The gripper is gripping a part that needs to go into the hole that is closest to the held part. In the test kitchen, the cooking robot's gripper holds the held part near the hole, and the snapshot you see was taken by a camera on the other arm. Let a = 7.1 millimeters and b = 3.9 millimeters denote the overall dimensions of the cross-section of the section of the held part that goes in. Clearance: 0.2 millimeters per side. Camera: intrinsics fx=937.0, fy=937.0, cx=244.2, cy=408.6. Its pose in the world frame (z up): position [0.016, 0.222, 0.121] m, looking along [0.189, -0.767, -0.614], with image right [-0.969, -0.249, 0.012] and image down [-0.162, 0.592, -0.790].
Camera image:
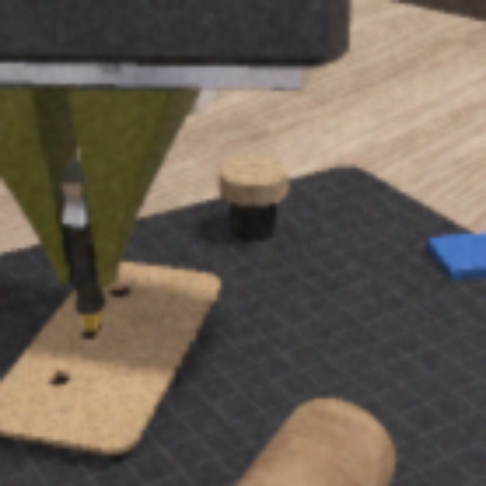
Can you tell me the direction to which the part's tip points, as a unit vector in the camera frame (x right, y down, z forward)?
[-0.01, 0.79, 0.61]
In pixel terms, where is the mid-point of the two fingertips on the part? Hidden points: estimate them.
(87, 283)
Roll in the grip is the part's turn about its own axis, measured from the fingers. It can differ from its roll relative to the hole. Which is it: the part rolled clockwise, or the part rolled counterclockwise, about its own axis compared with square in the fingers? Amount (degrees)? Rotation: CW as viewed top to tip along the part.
Unclear from this view: somewhere between 1.0° counterclockwise and 63.0° counterclockwise. I'd look again from closer, or from another side.
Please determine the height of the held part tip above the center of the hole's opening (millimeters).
1.9
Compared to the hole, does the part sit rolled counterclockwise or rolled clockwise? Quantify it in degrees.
Can't tell exactly from this view: probably between 41.0° clockwise and 21.0° counterclockwise. A closer look or another angle would help.
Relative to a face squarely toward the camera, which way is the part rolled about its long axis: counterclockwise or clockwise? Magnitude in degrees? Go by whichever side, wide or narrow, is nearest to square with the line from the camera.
Can't tell exactly from this view: somewhere between 35.0° clockwise and 27.0° counterclockwise. I'd look again from closer, or from another side.
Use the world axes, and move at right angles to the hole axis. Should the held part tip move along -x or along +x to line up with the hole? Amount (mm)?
0.0 mm
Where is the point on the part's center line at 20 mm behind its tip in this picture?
(86, 263)
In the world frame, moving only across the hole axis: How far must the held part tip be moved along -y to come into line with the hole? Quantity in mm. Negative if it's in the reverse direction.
-1.5
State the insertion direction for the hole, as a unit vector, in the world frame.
[0.00, 0.00, -1.00]
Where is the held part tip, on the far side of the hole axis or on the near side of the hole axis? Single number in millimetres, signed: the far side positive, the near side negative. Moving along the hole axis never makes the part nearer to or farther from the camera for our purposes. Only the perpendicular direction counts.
1.4
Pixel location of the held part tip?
(92, 323)
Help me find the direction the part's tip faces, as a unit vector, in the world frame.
[0.00, 0.00, -1.00]
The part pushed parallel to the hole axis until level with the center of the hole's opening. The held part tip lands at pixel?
(93, 328)
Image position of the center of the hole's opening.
(91, 331)
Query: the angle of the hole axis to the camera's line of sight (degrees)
57.2
